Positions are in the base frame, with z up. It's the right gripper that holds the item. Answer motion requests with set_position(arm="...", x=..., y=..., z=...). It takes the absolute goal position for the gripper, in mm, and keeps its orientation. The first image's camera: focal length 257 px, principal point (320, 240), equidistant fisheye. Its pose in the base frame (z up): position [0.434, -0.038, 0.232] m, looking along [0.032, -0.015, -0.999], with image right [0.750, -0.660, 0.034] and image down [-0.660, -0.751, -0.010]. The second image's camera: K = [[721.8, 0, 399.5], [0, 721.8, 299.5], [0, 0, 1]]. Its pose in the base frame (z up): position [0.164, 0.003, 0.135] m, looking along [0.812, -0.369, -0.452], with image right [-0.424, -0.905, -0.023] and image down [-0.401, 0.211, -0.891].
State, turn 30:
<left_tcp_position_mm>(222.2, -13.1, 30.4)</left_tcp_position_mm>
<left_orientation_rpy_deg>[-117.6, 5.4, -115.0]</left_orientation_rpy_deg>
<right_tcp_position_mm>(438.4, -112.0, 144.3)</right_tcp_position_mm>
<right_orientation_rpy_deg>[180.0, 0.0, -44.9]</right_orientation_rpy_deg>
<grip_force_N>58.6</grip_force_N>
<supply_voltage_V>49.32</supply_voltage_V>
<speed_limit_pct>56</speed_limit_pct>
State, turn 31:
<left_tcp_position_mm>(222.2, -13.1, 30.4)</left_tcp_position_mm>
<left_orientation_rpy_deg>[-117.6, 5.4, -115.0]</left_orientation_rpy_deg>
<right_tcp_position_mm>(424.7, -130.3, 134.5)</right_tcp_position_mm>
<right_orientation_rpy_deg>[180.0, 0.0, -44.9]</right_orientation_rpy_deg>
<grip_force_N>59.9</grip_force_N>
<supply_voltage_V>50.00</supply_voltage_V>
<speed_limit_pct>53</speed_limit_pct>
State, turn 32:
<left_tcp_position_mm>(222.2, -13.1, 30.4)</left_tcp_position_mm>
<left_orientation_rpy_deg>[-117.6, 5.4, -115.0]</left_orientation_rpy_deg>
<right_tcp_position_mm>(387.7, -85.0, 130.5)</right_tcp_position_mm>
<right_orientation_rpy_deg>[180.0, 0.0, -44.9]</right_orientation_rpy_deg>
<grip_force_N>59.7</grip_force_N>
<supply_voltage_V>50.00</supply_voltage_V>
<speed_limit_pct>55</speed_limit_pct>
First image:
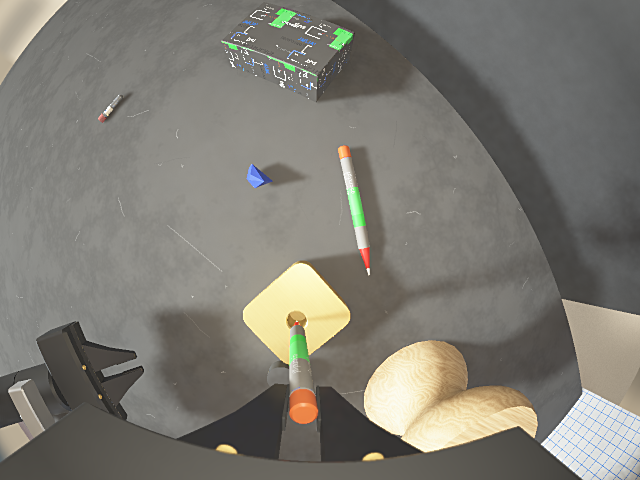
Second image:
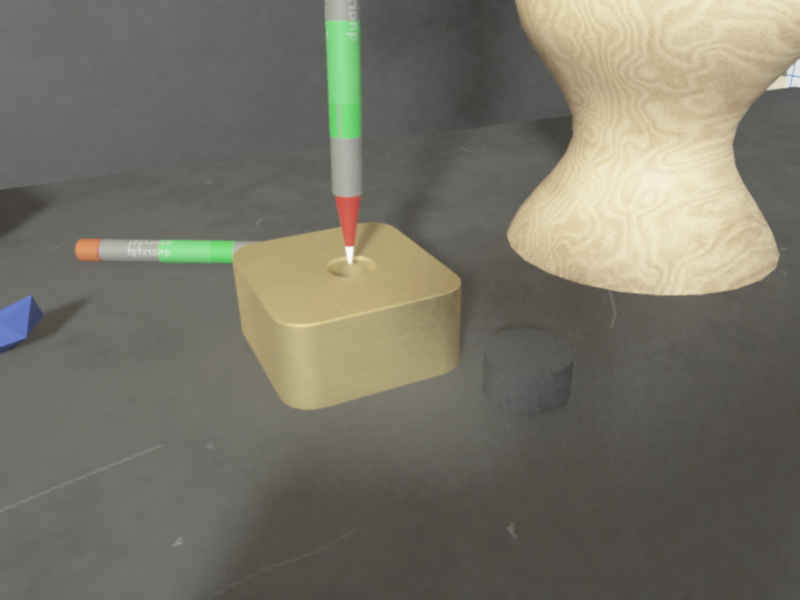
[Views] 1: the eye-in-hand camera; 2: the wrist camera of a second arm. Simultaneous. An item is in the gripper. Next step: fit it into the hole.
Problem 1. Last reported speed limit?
55%
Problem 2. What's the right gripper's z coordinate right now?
130.5
